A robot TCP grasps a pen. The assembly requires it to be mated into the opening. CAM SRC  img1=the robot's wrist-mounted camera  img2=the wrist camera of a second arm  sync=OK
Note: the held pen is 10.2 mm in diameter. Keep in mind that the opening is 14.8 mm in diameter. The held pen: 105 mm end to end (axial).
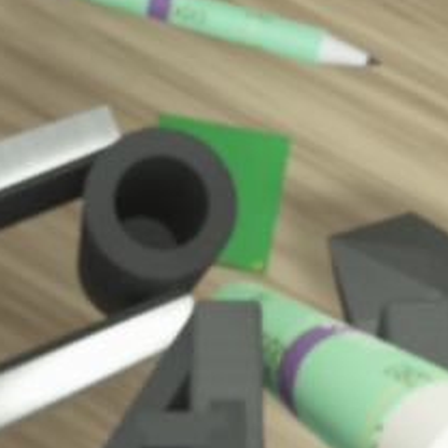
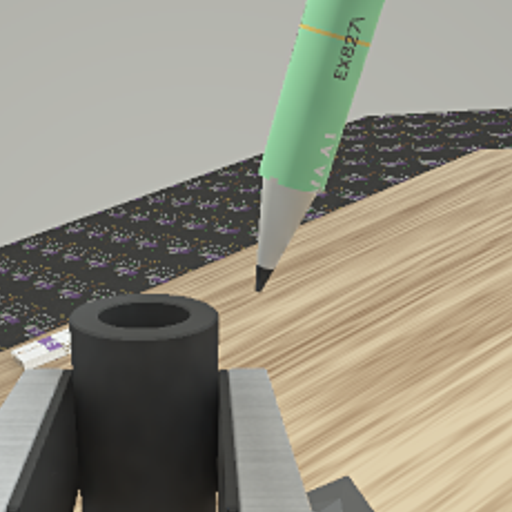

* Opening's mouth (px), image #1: (161, 202)
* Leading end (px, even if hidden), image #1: (221, 304)
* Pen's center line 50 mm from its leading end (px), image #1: (296, 354)
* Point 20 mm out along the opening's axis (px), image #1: (176, 166)
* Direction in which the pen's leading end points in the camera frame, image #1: [-0.17, -0.17, 0.97]
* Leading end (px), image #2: (258, 291)
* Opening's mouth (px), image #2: (144, 313)
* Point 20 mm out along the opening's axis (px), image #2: (140, 187)
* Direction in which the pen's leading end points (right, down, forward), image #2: [-0.24, 0.86, 0.45]
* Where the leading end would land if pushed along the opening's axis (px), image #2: (257, 310)
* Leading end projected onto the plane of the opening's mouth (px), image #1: (218, 307)
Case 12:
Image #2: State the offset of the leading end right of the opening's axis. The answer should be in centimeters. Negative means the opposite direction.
1.84
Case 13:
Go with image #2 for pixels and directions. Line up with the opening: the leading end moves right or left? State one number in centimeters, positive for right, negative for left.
-1.84
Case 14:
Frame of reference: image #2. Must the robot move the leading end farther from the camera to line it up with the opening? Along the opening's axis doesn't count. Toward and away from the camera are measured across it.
No
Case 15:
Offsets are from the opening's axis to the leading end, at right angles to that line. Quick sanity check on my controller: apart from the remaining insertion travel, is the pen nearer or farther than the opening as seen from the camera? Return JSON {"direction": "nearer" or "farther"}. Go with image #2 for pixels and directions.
{"direction": "farther"}
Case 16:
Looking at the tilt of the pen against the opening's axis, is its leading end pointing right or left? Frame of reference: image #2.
Left
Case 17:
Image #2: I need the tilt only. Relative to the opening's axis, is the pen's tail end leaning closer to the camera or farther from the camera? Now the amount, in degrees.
Closer, 5.2 degrees
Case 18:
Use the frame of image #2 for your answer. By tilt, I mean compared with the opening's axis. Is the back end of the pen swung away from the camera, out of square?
No
